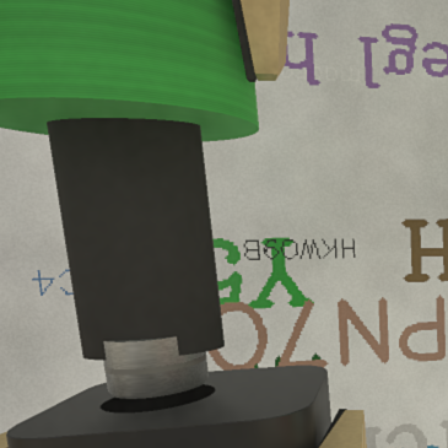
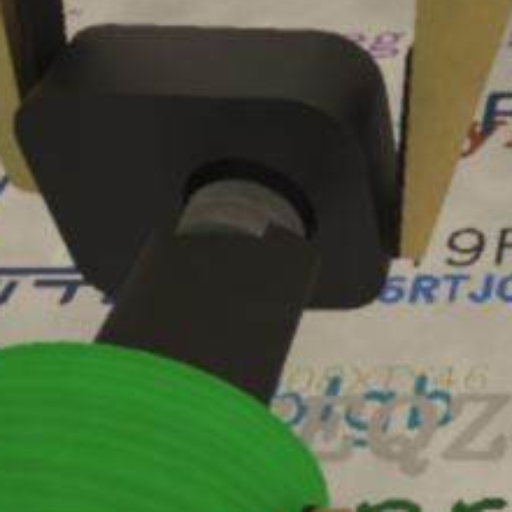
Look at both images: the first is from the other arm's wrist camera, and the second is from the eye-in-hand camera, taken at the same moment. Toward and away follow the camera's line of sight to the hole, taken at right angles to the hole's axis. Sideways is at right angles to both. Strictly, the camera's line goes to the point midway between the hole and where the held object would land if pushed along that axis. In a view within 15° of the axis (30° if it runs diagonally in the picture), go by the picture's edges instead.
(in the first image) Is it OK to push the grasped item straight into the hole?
Yes. It's lined up and straight, so slide it straight in.
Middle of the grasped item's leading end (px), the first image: [160, 385]
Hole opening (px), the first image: [160, 397]
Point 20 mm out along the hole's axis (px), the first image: [145, 274]
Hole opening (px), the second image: [250, 211]
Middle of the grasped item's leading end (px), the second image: [248, 224]
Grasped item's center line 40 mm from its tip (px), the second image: [136, 472]
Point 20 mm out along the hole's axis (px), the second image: [202, 320]
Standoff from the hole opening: 1.7 mm
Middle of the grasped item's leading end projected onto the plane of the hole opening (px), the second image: [251, 216]
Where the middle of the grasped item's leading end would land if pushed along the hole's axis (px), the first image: [161, 395]
